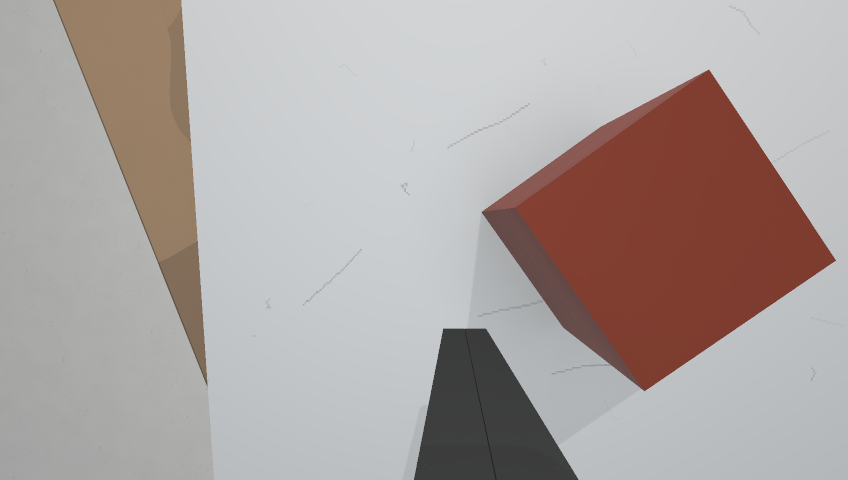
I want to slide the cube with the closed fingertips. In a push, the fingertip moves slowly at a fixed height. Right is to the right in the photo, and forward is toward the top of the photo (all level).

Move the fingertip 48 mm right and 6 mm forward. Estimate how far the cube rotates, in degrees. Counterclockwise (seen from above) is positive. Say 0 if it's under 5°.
21

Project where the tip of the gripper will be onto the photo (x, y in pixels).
(643, 325)

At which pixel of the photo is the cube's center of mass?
(617, 230)

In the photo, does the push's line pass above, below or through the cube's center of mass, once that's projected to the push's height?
Below it

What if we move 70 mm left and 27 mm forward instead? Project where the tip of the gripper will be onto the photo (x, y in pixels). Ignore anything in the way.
(197, 247)

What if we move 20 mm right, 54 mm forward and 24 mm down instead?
(517, 157)

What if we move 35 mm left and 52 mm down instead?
(364, 305)

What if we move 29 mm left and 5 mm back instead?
(356, 365)

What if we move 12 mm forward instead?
(463, 303)

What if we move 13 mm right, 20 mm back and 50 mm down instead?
(481, 356)

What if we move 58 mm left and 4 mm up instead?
(238, 353)
